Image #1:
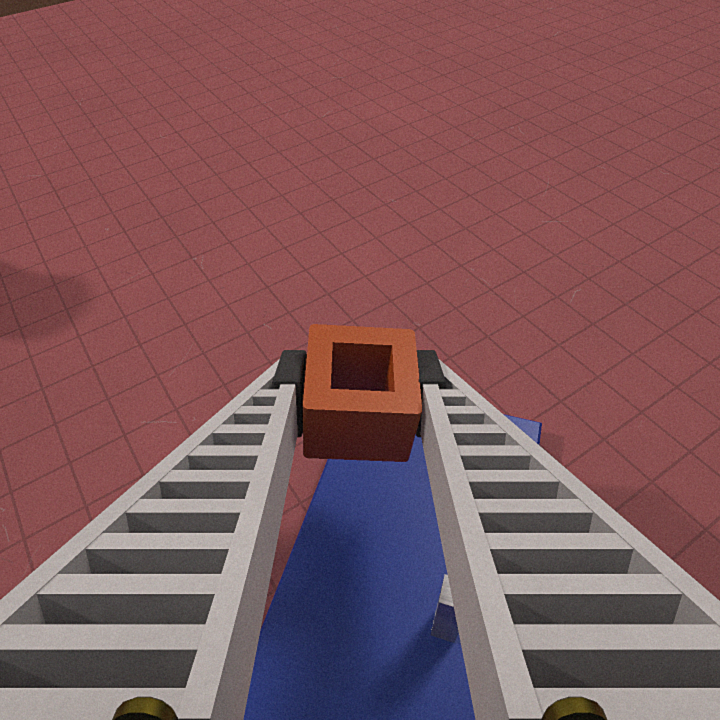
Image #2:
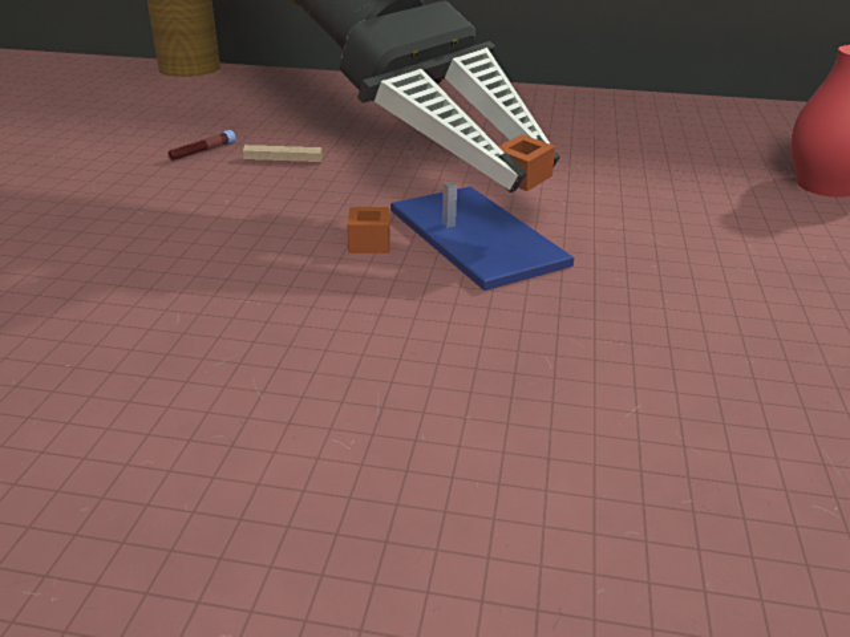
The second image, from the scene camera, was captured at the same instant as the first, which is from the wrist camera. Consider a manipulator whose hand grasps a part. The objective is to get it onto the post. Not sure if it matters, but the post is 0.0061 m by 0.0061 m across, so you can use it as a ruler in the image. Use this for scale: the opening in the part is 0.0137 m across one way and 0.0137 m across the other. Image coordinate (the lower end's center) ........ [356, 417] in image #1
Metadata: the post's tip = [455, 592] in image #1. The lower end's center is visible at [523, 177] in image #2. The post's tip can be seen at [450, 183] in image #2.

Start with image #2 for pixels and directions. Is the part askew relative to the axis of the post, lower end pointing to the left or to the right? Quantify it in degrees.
right, 2 degrees
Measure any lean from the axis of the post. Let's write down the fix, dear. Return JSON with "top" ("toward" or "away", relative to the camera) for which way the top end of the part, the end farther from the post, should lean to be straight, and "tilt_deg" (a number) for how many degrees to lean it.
{"top": "away", "tilt_deg": 6}
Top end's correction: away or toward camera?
away
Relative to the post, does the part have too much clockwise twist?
No.
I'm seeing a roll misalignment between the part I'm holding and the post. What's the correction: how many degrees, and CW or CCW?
17° CW
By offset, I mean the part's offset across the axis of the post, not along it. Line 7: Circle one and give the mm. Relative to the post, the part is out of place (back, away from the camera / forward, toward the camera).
Forward, toward the camera, 8.0 mm
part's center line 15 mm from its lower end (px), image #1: [361, 378]
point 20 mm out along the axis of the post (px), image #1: [466, 558]
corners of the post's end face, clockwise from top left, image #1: [444, 574], [472, 582], [467, 610], [438, 602]
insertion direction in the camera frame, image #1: [0.04, 0.64, 0.77]
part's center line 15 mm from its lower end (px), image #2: [524, 154]
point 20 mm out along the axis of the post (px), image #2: [451, 152]
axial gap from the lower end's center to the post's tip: 9.9 mm
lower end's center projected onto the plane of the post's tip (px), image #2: [522, 192]
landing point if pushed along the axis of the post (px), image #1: [357, 438]
